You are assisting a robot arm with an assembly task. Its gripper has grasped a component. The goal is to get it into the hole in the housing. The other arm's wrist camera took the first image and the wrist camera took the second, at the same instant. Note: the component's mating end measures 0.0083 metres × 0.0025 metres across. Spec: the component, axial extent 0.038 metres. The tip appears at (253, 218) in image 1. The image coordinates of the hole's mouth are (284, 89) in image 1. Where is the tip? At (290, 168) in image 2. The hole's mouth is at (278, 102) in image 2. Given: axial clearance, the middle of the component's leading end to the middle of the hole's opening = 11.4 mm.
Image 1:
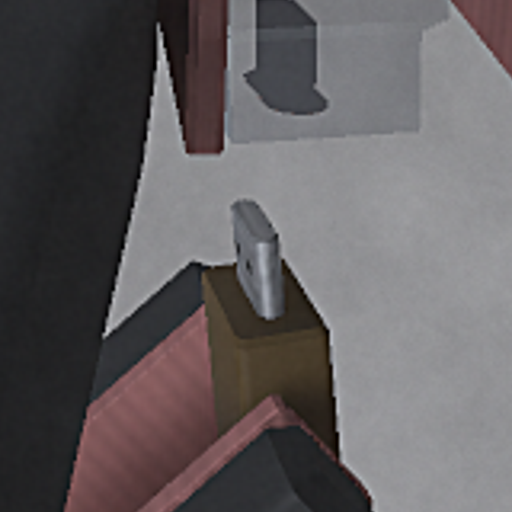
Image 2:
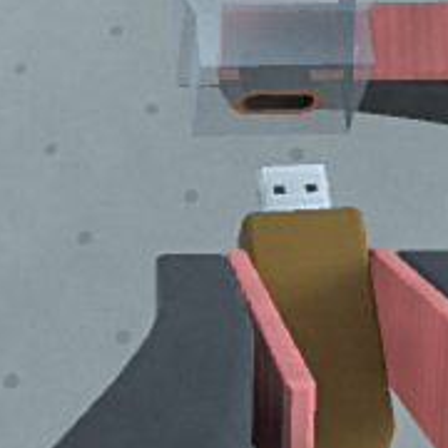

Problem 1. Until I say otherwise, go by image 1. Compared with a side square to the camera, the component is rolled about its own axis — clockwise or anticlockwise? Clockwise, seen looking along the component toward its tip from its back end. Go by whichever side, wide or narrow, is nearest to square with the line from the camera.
clockwise
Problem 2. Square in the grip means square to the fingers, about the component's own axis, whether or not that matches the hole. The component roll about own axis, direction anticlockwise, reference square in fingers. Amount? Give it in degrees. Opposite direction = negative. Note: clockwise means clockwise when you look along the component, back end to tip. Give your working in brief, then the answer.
Across its tip, its midline runs from (239, 220) to (267, 216)
Square in the fingers, that would run from (239, 220) to (267, 216)
So it's rolled about 0°
Answer: 0
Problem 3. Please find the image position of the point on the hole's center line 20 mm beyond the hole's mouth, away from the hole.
(283, 310)
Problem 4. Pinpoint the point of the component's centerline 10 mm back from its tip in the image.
(264, 328)
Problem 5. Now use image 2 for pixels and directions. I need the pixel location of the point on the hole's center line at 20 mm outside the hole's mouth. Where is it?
(295, 243)
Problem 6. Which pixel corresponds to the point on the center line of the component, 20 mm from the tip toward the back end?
(311, 330)
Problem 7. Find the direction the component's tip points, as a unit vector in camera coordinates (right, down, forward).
[-0.05, -0.93, 0.37]
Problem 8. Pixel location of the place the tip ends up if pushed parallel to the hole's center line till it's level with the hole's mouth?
(280, 89)
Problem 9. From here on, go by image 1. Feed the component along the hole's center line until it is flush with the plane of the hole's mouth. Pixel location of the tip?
(254, 91)
